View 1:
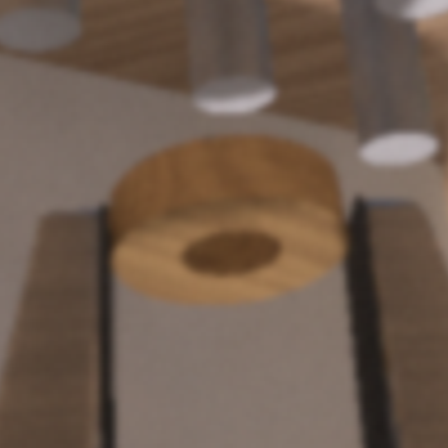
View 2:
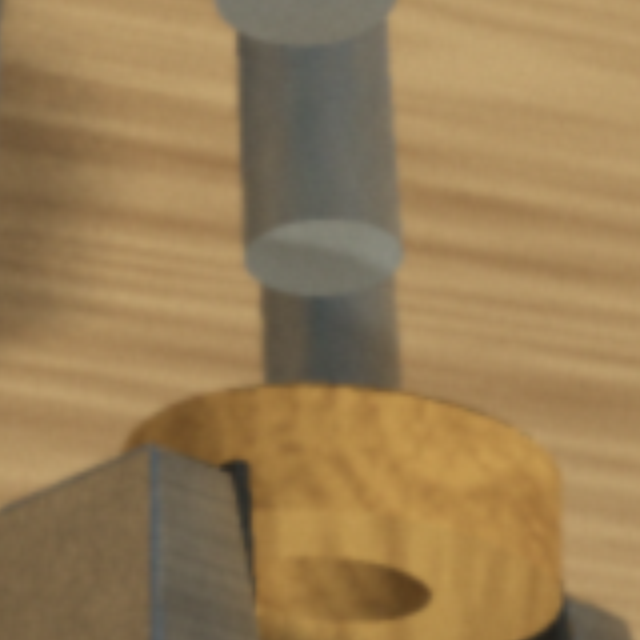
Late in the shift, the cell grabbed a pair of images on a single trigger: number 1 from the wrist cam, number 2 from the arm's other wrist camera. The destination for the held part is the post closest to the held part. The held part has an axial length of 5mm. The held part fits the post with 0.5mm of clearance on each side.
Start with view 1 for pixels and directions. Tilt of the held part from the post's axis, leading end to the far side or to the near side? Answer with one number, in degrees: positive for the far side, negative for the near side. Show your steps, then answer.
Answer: If it were straight, the held part would be seen about 69° from end-on
It's seen about 62° from end-on
Its back end leans 69 - 62 = 7° to the near side, so its leading end points to the far side
=> 7
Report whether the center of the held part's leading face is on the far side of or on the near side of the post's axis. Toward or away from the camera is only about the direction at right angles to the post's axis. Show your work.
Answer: View 1: leading end at (223, 191), post at (233, 95)
View 2: leading end at (341, 466), post at (323, 258)
Let g be the gap along the axis, d the offset away from view 1's camera, and s the offset to the right in view 1
s ≈ -1.5 mm
In view 1 it looks 7.1 mm out along the axis: 0.91 g + 0.42 d = 7.1
In view 2 it looks 8.2 mm out along the axis: 0.88 g - 0.34 d - 0.33 s = 8.2
Solving: g = 8.3 mm, d = -1.1 mm
=> Near side
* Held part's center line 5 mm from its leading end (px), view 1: (231, 253)
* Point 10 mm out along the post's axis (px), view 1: (245, 217)
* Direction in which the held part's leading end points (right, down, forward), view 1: [-0.08, -0.75, 0.65]
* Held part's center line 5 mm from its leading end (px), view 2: (334, 589)
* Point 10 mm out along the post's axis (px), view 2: (335, 488)
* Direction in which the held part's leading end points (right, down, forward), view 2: [0.09, -0.83, 0.54]
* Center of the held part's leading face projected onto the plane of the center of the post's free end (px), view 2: (331, 279)
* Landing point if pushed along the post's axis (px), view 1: (214, 91)
